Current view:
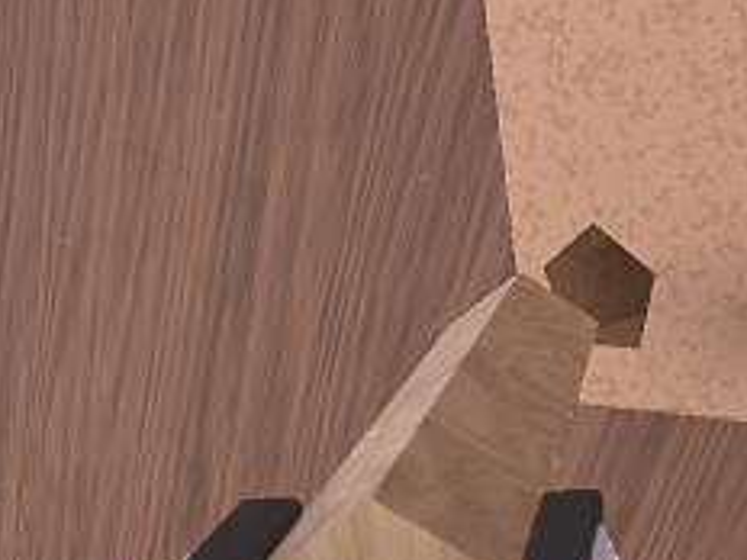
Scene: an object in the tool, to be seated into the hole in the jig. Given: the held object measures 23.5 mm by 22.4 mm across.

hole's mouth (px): (599, 291)
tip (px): (526, 347)
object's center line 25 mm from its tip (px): (504, 392)
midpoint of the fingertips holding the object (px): (427, 534)
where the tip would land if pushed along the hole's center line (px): (619, 307)
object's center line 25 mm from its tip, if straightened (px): (423, 391)

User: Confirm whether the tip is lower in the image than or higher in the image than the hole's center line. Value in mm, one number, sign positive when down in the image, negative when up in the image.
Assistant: 4

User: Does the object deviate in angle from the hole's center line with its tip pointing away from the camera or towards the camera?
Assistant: away

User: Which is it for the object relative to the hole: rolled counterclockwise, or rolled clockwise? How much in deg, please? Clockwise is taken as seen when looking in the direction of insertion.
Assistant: 2.3 degrees clockwise

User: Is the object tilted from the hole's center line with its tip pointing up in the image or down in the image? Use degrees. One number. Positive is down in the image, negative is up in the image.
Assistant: -10.1

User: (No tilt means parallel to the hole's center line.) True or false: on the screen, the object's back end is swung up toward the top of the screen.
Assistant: False
